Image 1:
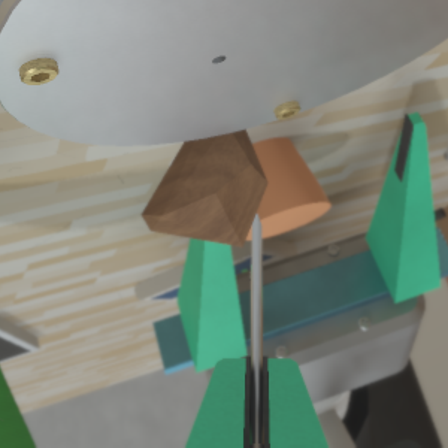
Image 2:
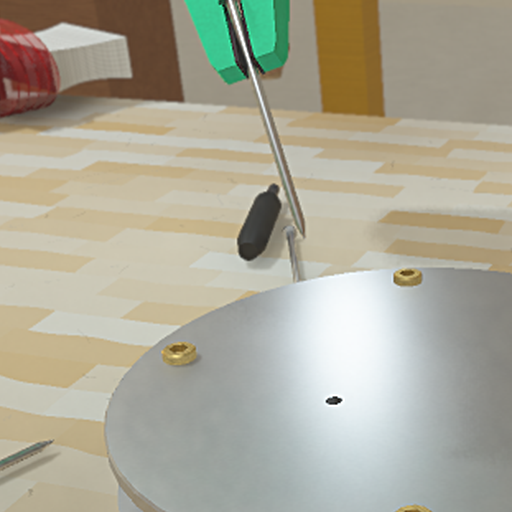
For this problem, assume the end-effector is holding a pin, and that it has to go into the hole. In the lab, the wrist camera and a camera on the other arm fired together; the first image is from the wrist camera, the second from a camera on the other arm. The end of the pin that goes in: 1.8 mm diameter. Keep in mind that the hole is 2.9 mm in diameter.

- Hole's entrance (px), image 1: [219, 59]
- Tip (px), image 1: [256, 214]
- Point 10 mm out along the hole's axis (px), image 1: [235, 107]
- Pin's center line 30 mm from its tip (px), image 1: [256, 377]
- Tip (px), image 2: [304, 239]
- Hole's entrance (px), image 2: [333, 400]
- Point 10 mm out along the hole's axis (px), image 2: [329, 348]
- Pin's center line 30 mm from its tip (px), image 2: [249, 60]
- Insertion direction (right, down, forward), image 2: [0.00, 0.89, 0.46]
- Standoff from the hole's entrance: 29.7 mm
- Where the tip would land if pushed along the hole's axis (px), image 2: [320, 401]
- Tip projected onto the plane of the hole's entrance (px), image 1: [207, 63]

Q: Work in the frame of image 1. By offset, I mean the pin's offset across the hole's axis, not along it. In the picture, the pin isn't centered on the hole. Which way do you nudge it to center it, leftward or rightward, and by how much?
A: Rightward, 2.3 mm

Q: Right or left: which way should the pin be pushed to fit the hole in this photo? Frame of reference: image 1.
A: It should be pushed to the right.

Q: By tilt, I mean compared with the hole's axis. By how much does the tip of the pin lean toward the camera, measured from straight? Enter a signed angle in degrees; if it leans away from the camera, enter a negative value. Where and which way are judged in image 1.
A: -31.0°

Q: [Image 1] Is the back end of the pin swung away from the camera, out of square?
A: No

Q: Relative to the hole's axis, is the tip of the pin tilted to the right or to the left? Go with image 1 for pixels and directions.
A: Right

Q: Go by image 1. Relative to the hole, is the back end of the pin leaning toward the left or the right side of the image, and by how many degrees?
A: Toward the left side, 13.5 degrees

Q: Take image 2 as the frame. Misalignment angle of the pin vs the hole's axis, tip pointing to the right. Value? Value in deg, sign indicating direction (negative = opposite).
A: 11.8
